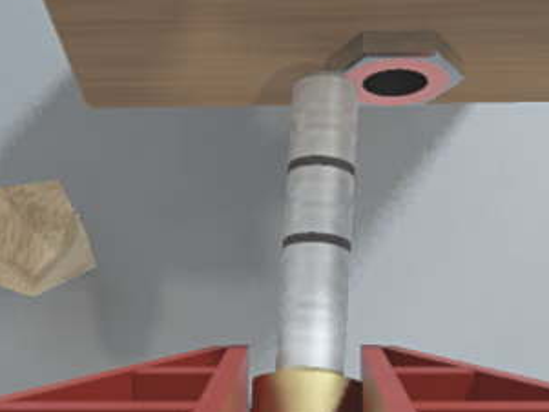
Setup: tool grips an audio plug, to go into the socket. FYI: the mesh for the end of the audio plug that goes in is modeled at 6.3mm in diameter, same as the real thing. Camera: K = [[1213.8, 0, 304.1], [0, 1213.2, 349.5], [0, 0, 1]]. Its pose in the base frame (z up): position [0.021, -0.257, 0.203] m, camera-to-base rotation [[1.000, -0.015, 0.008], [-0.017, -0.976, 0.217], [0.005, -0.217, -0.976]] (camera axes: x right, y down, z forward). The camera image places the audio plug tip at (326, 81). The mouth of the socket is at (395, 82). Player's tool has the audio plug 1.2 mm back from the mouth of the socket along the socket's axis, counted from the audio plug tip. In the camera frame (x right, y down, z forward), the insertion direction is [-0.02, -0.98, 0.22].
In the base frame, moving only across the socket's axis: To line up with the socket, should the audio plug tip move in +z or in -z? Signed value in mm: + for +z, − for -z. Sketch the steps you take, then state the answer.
Move right ≈ 6.7 mm, along [1.00, 0.00, 0.06]
Move away from the camera ≈ 3.6 mm, along [0.06, 0.00, -1.00]
z: 6.7 × 0.06 + 3.6 × -1.0 = -3.2 mm
Final answer: -3.2

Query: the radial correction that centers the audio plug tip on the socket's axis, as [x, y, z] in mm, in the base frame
[7.0, 0.0, -3.2]

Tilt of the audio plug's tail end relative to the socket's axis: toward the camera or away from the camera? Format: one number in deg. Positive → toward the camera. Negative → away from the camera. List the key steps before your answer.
If it were straight, the audio plug would be seen about 65° from end-on
It's seen about 64° from end-on
Its tail end leans 65 - 64 = 1° toward the camera, so its tip points away from the camera
Final answer: +1

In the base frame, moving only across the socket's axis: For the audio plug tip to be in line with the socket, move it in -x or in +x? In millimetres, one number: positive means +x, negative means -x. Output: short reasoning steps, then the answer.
Move right ≈ 6.7 mm, along [1.00, 0.00, 0.06]
Move away from the camera ≈ 3.6 mm, along [0.06, 0.00, -1.00]
x: 6.7 × 1.0 + 3.6 × 0.06 = 6.9 mm
Final answer: +6.9

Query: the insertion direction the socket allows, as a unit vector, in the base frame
[0.00, 1.00, 0.00]

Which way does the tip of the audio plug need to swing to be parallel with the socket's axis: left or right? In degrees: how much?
Left, 4 deg

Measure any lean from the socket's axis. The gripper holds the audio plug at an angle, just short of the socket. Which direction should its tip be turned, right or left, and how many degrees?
Left, 4 degrees

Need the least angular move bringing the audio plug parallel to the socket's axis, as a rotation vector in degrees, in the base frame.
[1, 0, 4]

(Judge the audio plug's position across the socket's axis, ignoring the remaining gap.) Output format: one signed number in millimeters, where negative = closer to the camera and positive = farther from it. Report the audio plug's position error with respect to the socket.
-3.6
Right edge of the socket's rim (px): (428, 81)
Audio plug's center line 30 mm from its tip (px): (308, 383)
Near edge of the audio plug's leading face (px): (325, 70)
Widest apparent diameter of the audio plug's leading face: 45 px
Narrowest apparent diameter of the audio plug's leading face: 20 px
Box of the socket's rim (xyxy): [362, 68, 428, 96]
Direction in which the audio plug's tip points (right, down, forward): [0.06, -0.97, 0.23]
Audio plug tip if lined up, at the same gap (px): (395, 94)
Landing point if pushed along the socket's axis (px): (326, 69)
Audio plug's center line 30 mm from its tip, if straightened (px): (333, 385)
